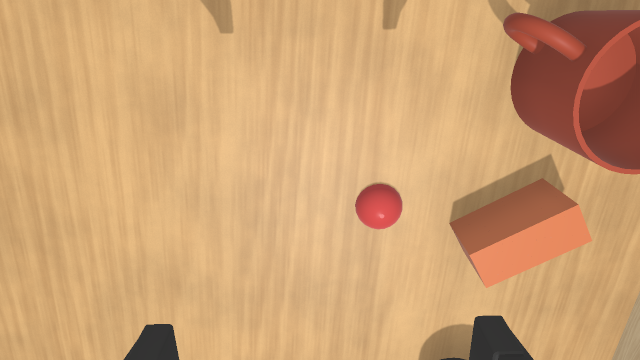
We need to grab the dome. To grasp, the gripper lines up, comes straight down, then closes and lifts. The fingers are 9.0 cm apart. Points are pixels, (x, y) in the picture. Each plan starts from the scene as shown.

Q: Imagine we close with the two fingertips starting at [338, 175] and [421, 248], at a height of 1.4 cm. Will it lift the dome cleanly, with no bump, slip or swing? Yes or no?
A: No

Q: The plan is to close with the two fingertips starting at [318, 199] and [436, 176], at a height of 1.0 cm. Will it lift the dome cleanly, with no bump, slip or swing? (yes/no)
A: no
